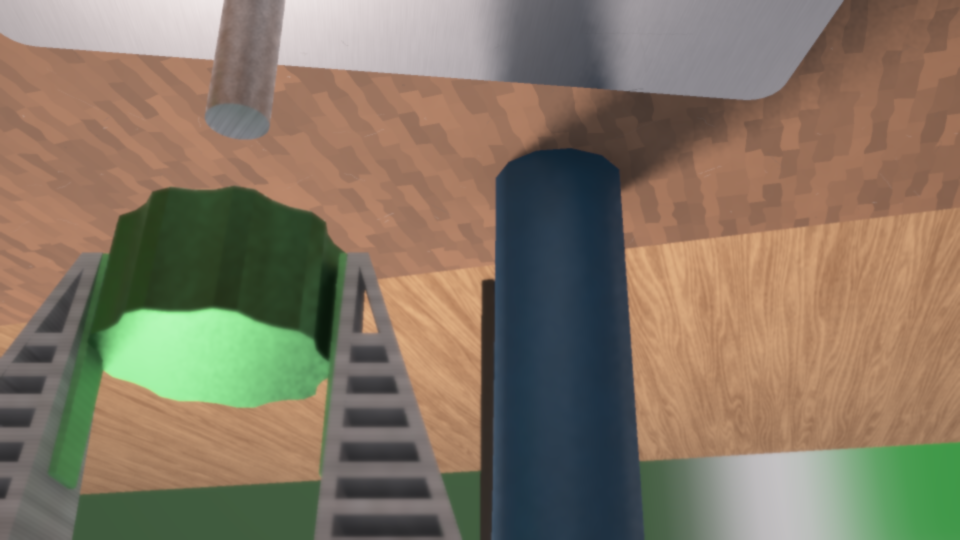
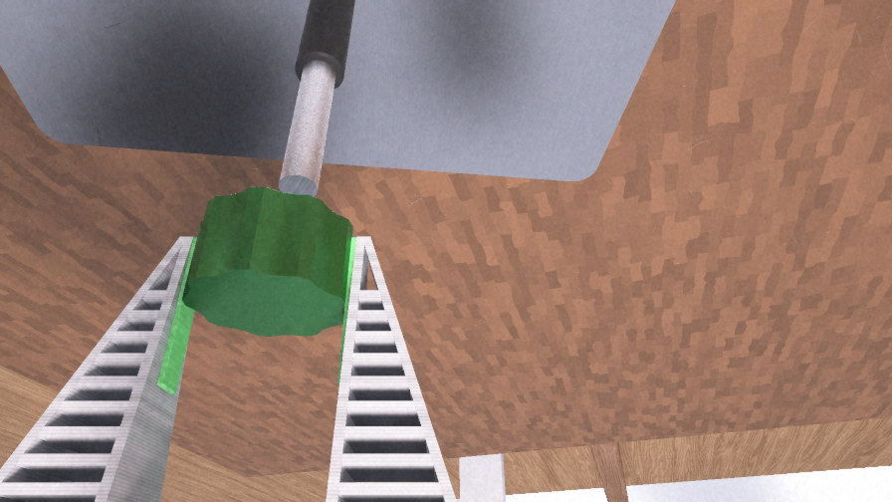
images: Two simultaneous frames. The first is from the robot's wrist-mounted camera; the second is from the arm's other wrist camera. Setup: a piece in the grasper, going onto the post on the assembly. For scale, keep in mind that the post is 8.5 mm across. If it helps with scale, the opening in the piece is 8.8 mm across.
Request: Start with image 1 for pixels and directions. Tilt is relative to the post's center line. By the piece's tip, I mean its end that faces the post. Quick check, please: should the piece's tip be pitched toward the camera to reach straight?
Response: Yes
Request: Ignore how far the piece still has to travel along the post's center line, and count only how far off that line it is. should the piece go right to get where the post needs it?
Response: no
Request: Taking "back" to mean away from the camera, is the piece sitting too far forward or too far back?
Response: too far back
